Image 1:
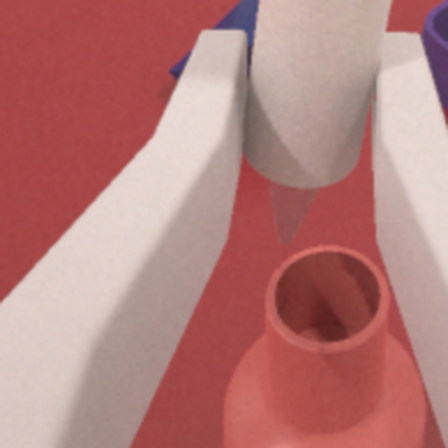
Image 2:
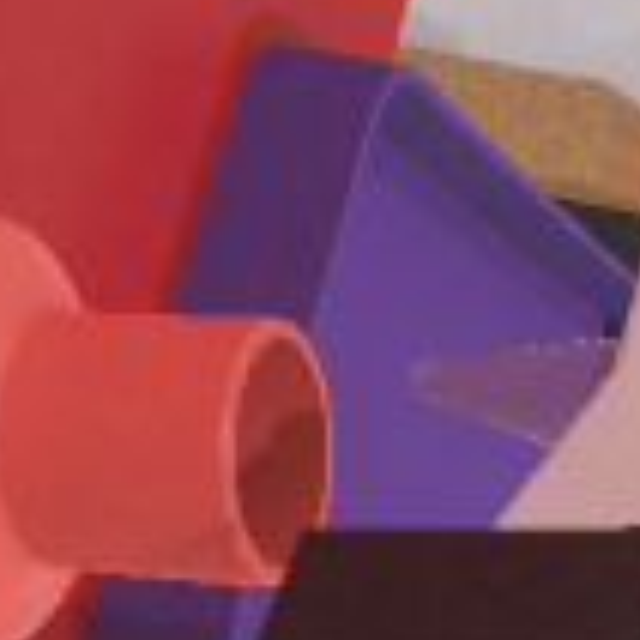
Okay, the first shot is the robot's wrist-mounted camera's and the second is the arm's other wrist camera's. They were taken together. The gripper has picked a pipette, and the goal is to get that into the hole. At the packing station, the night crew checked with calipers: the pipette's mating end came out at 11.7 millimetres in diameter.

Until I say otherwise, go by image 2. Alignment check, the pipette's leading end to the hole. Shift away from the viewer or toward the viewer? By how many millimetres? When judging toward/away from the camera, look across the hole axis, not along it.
Away, 4.0 mm
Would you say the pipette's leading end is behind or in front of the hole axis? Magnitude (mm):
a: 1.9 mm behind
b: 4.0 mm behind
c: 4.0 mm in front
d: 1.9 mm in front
c
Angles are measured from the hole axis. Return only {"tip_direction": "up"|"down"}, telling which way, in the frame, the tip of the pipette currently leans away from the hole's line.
{"tip_direction": "up"}
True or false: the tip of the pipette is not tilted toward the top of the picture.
False
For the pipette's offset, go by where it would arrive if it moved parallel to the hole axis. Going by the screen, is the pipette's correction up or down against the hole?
The correction is down on the screen.
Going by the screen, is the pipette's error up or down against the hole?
The error is up on the screen.
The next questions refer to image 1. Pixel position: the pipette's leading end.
(284, 238)
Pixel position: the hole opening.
(327, 294)
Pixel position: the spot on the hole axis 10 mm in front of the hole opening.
(328, 251)
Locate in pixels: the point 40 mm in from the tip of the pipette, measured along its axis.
(318, 38)
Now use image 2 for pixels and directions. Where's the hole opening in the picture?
(283, 453)
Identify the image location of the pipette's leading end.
(414, 377)
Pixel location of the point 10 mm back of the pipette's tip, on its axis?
(544, 394)
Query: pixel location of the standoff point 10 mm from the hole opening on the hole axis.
(401, 457)
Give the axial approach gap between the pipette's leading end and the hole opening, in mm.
12.5 mm
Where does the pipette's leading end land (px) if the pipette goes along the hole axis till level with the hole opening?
(263, 373)
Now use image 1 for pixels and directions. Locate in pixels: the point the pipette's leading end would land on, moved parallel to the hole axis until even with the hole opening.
(285, 292)
